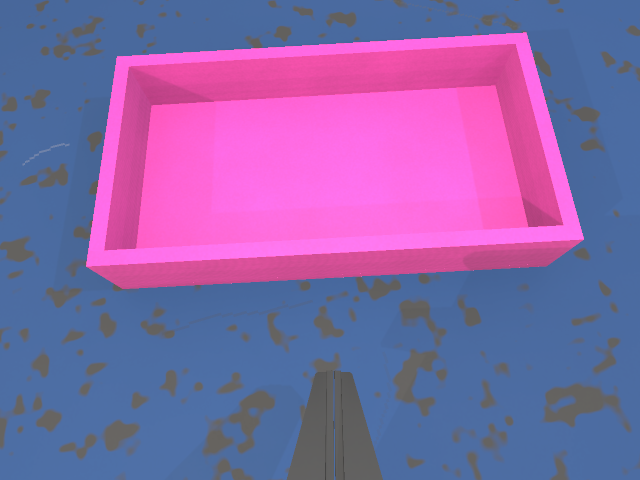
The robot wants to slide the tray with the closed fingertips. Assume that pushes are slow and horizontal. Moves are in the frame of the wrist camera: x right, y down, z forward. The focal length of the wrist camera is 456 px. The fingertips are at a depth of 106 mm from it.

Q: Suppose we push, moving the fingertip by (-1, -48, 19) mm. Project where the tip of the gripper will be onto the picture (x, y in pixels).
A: (328, 186)

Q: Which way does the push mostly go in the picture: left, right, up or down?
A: up

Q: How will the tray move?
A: It slides along with almost no turn.

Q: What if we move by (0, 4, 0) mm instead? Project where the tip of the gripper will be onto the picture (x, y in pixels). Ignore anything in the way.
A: (333, 400)
